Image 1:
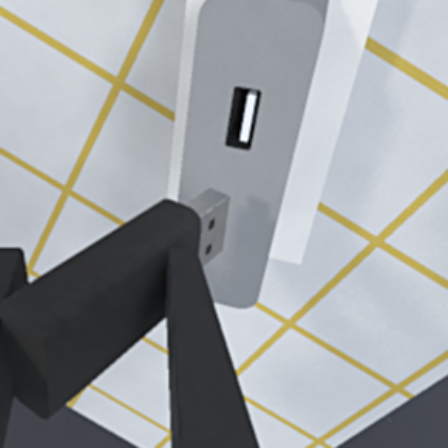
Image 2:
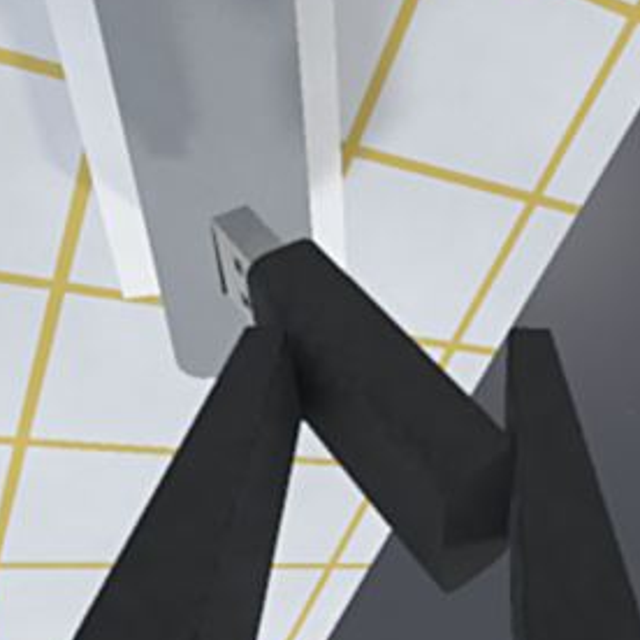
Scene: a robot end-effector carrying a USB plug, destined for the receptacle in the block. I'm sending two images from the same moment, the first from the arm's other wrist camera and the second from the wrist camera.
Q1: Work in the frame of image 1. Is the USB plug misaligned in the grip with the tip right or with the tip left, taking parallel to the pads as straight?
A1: Right
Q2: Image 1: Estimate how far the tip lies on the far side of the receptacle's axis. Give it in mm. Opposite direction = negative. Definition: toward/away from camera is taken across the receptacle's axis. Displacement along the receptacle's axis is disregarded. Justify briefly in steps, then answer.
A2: Image 1: tip at (216, 219), receptacle at (242, 119)
Image 2: tip at (236, 250), receptacle at (236, 257)
Let g be the gap along the axis, d the offset away from image 1's camera, and s the offset to the right in image 1
s ≈ 2.1 mm
In image 1 it looks 18.4 mm out along the axis: 0.42 g + 0.91 d - 0.02 s = 18.4
In image 2 it looks -0.9 mm out along the axis: 0.59 g - 0.79 d - 0.14 s = -0.9
Solving: g = 16.1 mm, d = 12.8 mm
Answer: 12.8
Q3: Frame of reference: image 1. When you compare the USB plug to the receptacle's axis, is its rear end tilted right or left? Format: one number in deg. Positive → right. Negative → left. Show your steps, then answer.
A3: Tip at (216, 219)
30 mm back along its center line: (107, 300)
If it were straight, that would be at (175, 334)
The difference has a component of 75.5 px left
At about 6.91 px/mm, that's 75.5 / 6.91 = 10.9 mm
Its rear end leans asin(10.9 / 30) = 21° that way, so its tip points right
Answer: -21
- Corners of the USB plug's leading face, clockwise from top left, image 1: (209, 186), (231, 195), (223, 250), (203, 241)
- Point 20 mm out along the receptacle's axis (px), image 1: (223, 168)
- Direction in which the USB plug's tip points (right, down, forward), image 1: [0.61, -0.41, 0.68]
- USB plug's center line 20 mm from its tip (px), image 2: (325, 349)
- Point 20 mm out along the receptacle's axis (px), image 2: (251, 352)
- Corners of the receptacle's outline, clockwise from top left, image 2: (210, 222), (250, 218), (260, 290), (223, 295)
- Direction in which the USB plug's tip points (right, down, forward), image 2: [-0.63, -0.55, 0.55]
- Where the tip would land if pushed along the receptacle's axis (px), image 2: (225, 178)
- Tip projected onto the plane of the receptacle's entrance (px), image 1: (231, 177)
